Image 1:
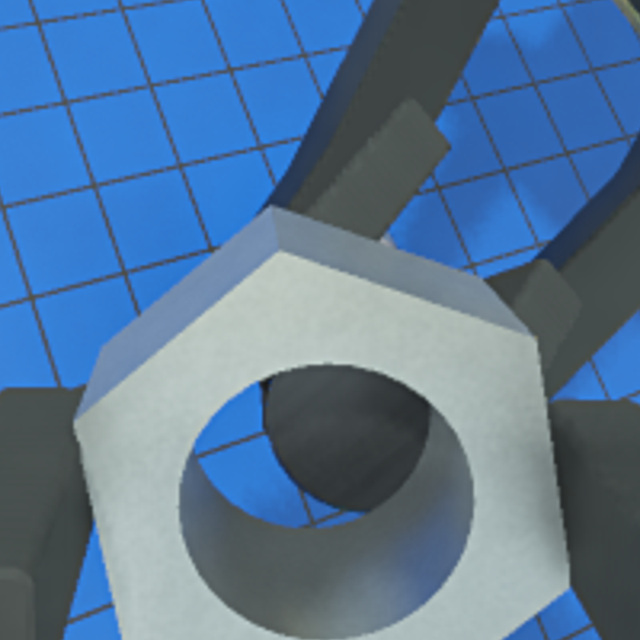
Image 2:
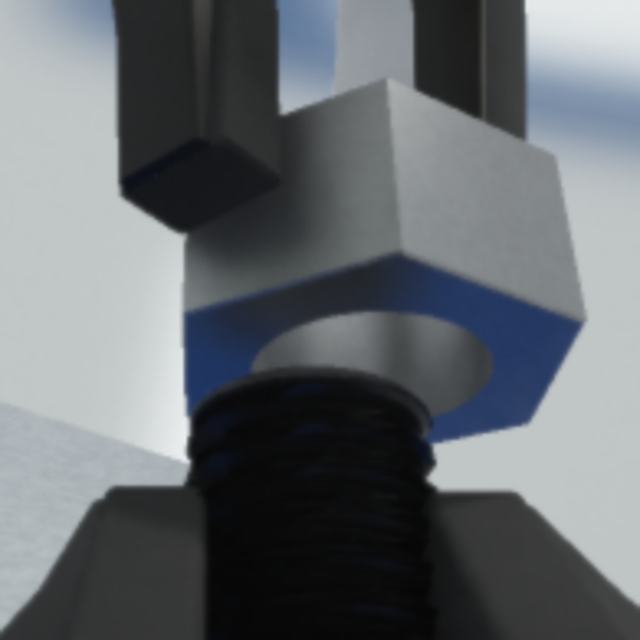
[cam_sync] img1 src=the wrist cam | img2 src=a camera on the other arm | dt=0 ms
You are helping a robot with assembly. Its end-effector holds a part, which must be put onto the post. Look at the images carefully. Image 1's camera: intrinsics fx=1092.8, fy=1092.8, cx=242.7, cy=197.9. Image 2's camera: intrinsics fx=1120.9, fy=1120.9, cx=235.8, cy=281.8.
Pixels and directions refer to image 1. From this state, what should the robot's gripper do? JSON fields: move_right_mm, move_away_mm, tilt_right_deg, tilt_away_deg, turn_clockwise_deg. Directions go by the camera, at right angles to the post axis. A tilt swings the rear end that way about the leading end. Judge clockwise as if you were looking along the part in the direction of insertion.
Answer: {"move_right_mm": 6.2, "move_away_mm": 4.8, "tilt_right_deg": 1, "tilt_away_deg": 0, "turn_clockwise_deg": 0}
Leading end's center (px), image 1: (309, 415)
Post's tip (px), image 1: (371, 417)
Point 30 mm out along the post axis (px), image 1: (421, 552)
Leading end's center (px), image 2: (370, 374)
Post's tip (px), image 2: (307, 418)
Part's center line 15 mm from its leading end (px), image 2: (362, 254)
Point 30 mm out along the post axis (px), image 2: (299, 173)
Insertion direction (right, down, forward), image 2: [-0.01, 0.84, -0.54]
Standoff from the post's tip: 6.8 mm
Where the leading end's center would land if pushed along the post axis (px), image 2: (374, 435)
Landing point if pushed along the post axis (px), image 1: (304, 391)
